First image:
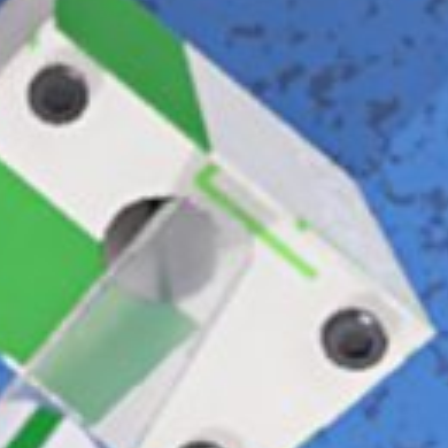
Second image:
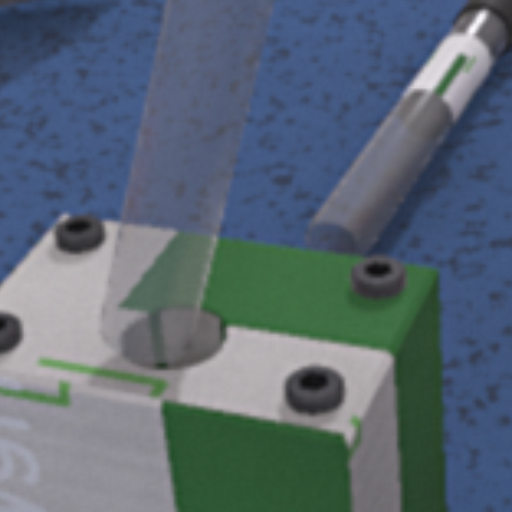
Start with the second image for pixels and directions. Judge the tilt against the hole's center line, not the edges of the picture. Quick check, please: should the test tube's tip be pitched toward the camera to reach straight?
No
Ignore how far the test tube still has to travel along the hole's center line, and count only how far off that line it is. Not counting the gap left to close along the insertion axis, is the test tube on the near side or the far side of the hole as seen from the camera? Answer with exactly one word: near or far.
near
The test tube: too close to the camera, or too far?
Too close
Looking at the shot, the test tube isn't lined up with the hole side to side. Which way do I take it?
Right
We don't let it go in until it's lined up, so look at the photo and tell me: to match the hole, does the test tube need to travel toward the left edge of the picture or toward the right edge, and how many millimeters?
Toward the right edge, 3.4 mm
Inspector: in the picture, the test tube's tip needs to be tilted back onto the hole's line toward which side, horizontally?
Right
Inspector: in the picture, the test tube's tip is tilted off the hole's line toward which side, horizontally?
Left
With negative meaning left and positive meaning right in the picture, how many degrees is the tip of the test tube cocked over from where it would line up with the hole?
-18.4°
